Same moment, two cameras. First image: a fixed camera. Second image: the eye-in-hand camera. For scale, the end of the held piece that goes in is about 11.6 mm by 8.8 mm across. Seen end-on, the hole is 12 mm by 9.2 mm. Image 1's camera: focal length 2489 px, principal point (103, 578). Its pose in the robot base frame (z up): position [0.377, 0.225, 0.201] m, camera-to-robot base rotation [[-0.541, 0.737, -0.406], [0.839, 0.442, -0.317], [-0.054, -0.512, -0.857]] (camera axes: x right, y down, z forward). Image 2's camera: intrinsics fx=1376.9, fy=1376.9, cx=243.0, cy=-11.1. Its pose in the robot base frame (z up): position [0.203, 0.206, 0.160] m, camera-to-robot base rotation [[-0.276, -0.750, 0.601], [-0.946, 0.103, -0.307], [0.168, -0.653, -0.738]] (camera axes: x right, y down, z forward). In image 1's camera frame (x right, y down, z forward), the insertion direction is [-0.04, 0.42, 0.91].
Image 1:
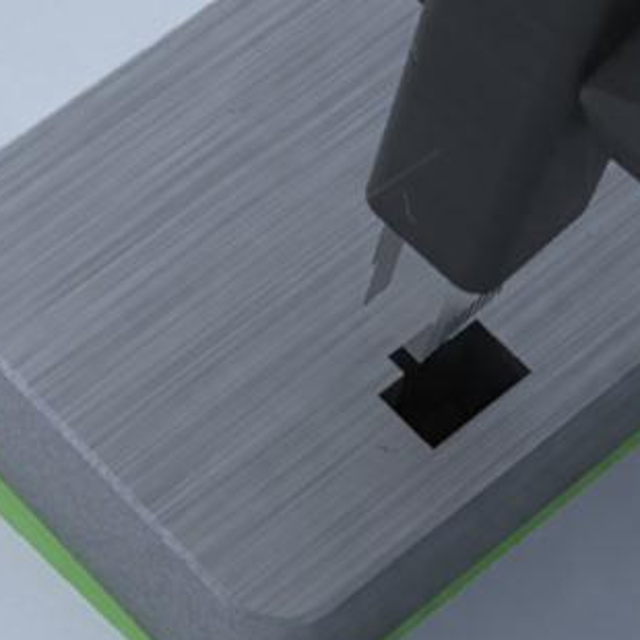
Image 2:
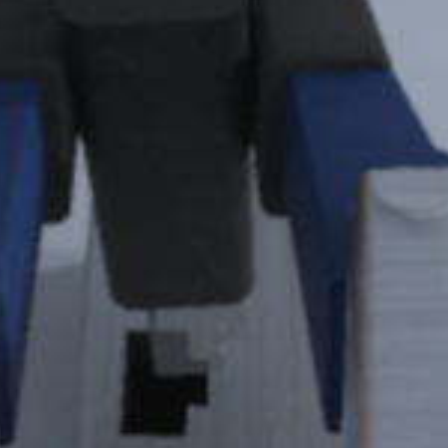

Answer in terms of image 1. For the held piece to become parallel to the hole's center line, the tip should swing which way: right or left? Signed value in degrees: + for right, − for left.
+2
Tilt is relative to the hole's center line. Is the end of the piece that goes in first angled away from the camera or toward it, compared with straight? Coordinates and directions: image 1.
away
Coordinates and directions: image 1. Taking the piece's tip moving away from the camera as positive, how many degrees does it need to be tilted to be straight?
-2°
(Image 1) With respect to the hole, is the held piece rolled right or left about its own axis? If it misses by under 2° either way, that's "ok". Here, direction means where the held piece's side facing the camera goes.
right
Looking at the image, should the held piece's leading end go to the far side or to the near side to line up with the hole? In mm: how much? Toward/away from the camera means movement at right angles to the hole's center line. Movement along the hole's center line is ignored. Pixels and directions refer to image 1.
near side, 0.7 mm
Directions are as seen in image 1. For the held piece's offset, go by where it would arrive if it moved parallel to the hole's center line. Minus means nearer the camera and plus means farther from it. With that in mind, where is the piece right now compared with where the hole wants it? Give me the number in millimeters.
+0.7 mm
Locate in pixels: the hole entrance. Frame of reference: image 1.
(455, 383)
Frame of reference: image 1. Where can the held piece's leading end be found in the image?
(438, 295)
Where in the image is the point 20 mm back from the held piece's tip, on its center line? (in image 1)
(490, 164)
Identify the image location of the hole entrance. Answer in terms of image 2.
(155, 382)
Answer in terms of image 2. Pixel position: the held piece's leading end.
(188, 320)
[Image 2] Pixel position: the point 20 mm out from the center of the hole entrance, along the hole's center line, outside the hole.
(152, 287)
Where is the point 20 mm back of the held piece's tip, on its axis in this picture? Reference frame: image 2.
(177, 211)
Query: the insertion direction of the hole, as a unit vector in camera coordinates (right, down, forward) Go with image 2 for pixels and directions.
[-0.03, 0.66, 0.75]
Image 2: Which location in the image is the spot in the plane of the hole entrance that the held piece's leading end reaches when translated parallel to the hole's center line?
(188, 372)
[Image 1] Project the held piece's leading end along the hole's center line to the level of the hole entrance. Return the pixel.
(417, 364)
